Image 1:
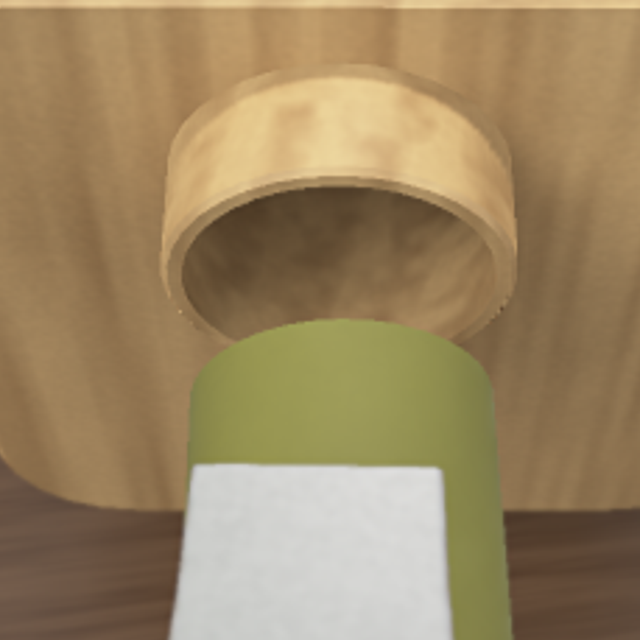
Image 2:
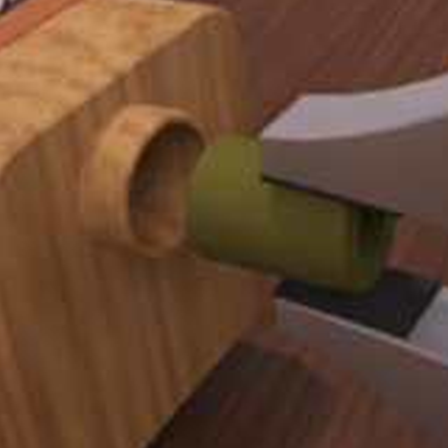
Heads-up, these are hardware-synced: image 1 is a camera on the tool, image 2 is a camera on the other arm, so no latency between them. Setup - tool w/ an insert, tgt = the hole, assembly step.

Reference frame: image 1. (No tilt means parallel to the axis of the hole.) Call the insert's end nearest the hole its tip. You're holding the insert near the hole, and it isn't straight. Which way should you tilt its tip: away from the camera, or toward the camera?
toward
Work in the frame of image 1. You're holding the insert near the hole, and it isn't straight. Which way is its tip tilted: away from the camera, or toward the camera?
away
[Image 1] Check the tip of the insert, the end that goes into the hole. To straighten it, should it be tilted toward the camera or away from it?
Toward the camera
